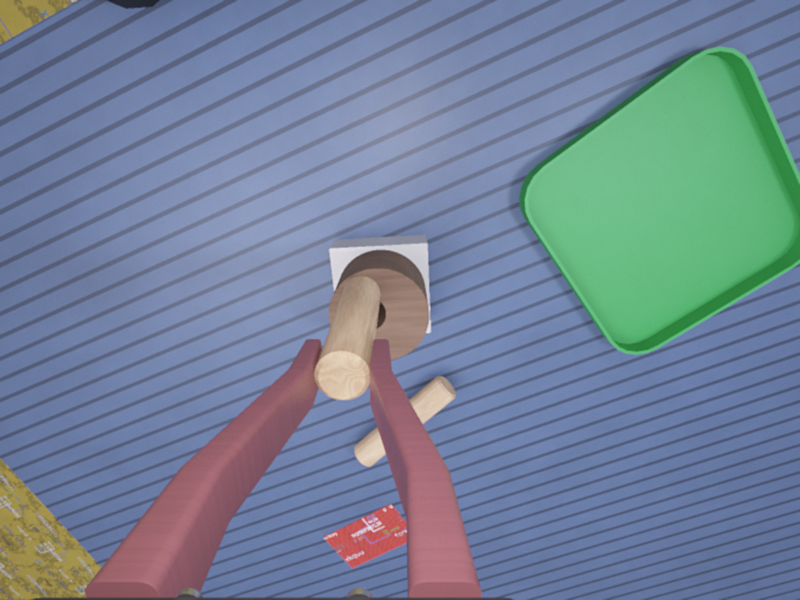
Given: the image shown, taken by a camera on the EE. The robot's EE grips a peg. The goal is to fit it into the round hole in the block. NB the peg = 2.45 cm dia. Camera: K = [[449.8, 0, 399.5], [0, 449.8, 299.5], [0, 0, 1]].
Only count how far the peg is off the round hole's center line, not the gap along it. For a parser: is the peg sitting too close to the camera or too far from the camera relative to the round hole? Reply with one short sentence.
It is too close to the camera.

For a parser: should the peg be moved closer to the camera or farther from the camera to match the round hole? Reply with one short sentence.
It should be moved farther from the camera.

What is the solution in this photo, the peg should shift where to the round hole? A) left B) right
B

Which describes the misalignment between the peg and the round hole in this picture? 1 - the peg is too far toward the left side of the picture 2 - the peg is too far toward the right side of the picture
1

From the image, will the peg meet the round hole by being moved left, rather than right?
No
